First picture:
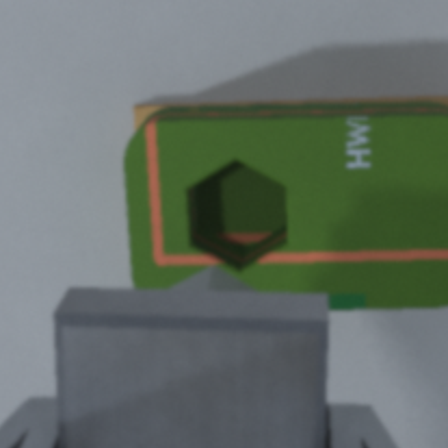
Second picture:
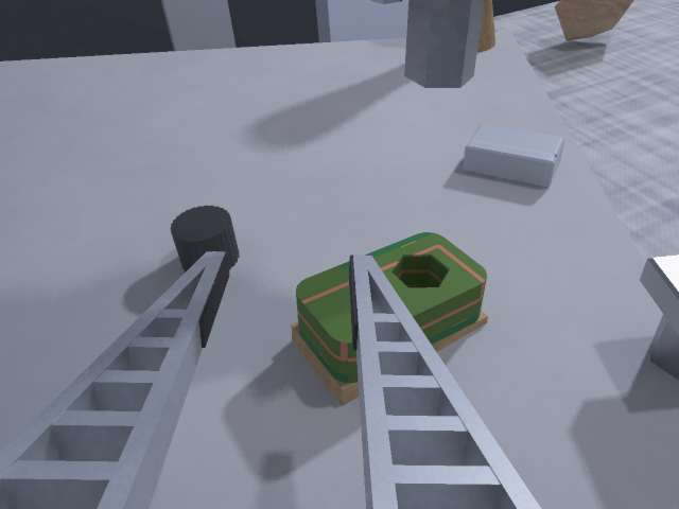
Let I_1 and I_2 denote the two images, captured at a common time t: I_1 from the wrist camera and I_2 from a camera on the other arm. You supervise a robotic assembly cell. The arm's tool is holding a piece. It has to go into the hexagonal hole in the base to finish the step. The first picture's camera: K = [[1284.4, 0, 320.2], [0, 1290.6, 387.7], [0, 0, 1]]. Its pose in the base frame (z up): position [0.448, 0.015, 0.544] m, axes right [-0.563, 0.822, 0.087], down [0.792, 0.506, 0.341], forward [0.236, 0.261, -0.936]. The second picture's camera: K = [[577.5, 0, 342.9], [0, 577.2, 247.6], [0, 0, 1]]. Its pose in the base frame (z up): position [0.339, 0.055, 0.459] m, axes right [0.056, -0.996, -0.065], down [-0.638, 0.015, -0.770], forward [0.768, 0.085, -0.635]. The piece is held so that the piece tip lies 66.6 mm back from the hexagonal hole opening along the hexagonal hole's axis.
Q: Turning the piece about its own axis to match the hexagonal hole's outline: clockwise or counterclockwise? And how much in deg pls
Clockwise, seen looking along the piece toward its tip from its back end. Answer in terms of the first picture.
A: 3° counterclockwise
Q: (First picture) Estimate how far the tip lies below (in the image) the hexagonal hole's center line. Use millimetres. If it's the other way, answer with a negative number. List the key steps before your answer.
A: Tip at (213, 338), hexagonal hole at (238, 216)
Gap along the axis ≈ 66.6 mm
Pushed straight in, it lands at (237, 217)
Its miss has a component of 1.2 px down in the image
Scale that way ≈ 5.83 px/mm
Offset = 1.2 / 5.83 = 0.2 mm
Answer: +0.2
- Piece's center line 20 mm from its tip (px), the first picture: (201, 396)
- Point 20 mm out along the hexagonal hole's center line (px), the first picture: (232, 244)
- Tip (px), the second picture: (439, 76)
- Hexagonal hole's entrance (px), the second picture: (420, 270)
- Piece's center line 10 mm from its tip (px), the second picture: (442, 37)
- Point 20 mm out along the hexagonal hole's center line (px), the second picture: (425, 221)
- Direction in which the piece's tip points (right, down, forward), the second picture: [0.01, 0.79, 0.61]
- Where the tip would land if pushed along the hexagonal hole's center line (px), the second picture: (420, 269)
